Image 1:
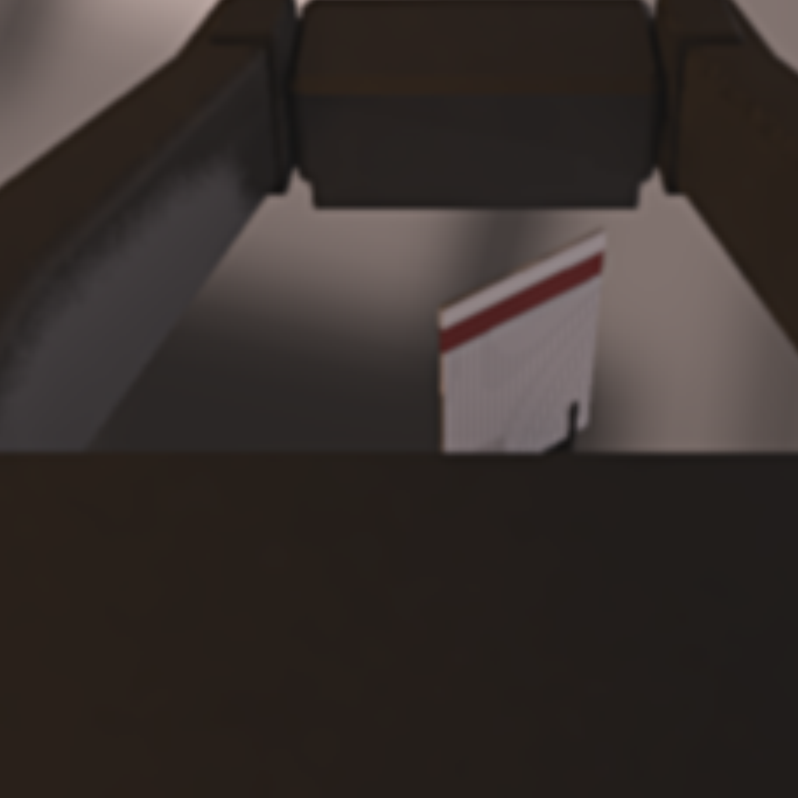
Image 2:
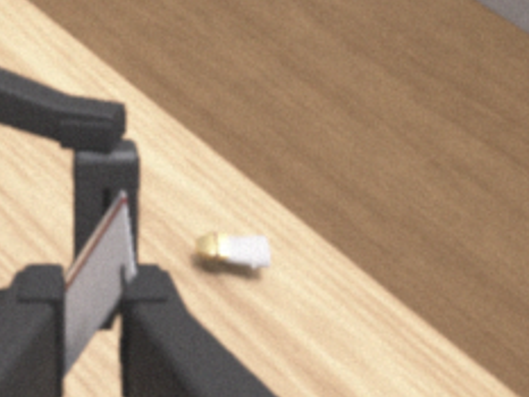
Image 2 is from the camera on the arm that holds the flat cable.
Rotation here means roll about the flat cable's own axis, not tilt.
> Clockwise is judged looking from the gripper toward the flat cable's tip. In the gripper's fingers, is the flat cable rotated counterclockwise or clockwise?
Clockwise
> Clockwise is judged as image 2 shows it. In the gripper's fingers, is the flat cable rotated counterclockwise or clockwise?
Clockwise
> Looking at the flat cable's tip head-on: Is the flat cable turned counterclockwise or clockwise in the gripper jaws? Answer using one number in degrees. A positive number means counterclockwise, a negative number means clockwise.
31
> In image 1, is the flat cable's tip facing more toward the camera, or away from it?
Toward
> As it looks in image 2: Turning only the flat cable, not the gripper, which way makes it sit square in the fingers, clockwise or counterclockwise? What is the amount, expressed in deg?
31° counterclockwise
